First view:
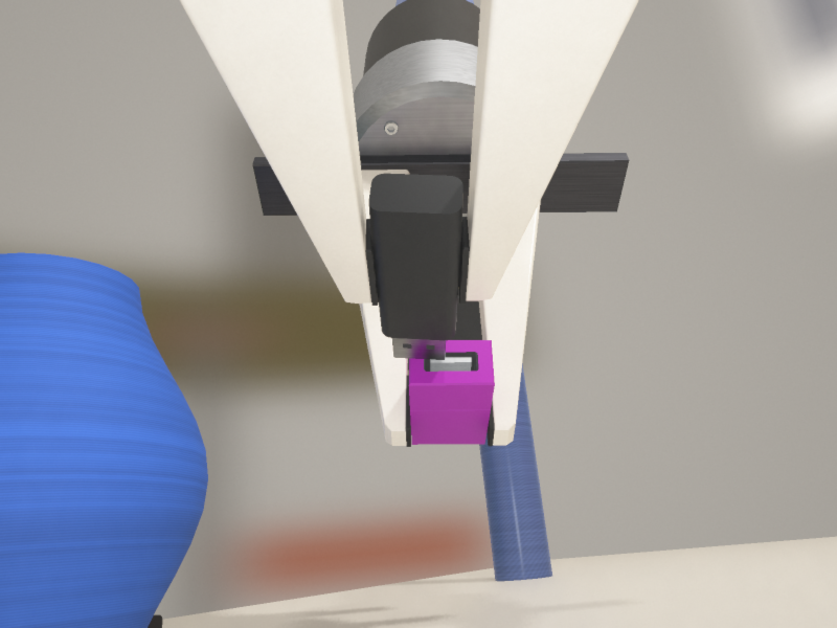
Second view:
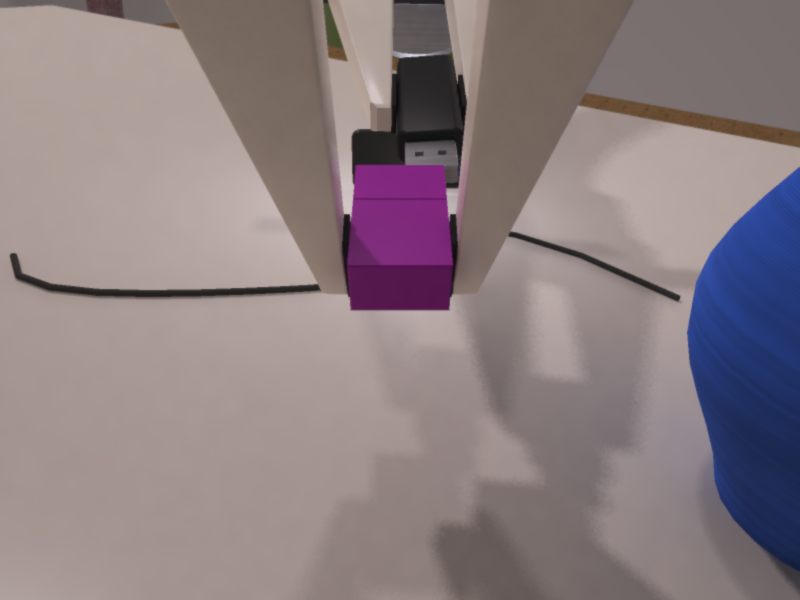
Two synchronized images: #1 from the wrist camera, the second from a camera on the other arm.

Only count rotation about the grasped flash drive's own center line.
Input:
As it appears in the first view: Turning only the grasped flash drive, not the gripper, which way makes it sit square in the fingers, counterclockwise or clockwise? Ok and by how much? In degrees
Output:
5° counterclockwise
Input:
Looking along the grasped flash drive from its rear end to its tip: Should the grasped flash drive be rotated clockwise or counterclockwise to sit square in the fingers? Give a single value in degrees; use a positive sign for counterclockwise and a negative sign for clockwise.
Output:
5
